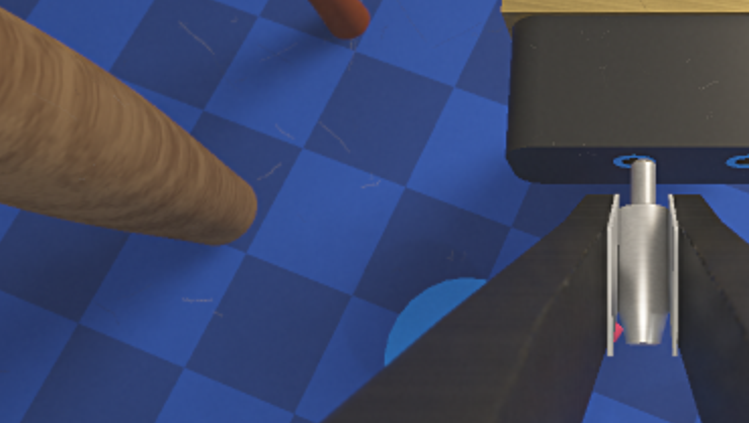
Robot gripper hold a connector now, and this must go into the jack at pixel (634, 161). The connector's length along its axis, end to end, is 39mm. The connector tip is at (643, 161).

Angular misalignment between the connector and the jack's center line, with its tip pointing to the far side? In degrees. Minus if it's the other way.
0

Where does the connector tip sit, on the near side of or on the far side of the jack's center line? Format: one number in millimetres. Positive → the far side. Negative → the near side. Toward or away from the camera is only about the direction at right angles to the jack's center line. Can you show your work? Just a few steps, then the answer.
Tip at (643, 161), jack at (634, 161)
Gap along the axis ≈ 5.4 mm
Pushed straight in, it lands at (643, 138)
Its miss has a component of 23.7 px to the near side
Scale that way ≈ 1.34 px/mm
Offset = 23.7 / 1.34 = 17.7 mm
So: -17.7
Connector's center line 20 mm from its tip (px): (643, 251)
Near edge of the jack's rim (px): (634, 157)
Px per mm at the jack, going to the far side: 1.2
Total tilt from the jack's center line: 0°
